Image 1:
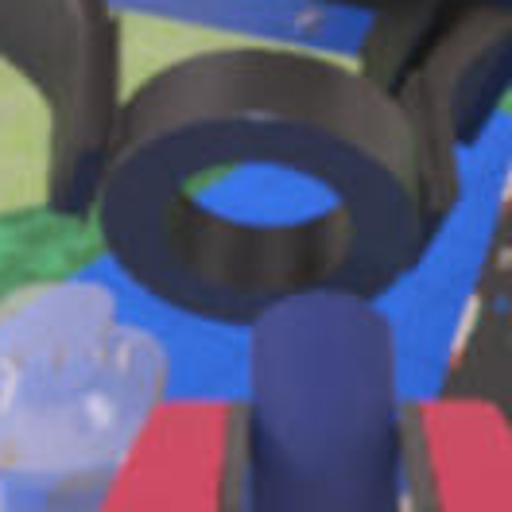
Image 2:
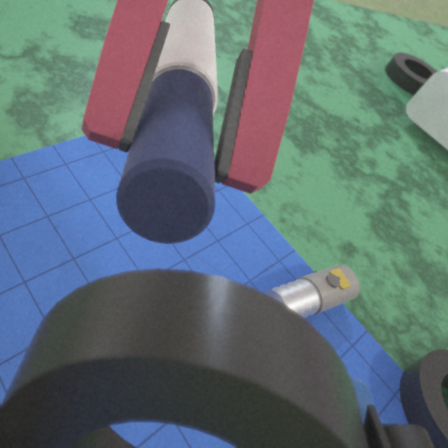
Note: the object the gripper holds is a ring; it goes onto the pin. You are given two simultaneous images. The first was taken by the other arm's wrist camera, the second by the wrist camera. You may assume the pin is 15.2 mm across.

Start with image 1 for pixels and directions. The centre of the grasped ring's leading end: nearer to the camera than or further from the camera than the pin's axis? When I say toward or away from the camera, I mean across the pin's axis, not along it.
further

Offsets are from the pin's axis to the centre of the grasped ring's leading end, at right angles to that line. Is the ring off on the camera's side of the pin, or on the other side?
the other side

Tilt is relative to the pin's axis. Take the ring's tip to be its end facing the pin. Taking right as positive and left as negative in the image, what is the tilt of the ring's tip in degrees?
-3°

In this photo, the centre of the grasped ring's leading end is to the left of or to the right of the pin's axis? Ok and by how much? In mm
left, 7 mm

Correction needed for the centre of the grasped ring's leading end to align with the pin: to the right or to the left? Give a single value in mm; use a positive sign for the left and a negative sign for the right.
-7

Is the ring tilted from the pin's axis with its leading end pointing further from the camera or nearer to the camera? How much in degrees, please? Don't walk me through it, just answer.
nearer, 1°

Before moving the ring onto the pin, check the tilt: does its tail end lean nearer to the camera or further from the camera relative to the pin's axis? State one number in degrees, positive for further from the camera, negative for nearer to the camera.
1
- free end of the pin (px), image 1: (322, 330)
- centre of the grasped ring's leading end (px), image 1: (257, 230)
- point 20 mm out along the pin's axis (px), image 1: (320, 189)
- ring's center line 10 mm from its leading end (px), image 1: (263, 169)
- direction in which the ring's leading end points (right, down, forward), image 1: [-0.06, 0.74, -0.67]
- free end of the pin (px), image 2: (164, 206)
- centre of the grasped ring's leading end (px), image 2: (183, 399)
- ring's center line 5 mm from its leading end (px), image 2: (178, 442)
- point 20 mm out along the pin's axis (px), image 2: (150, 305)
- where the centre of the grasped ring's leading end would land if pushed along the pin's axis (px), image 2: (189, 270)
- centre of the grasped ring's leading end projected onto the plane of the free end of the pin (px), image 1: (254, 383)

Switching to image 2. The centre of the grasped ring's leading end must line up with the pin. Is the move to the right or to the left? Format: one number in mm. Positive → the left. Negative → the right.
5
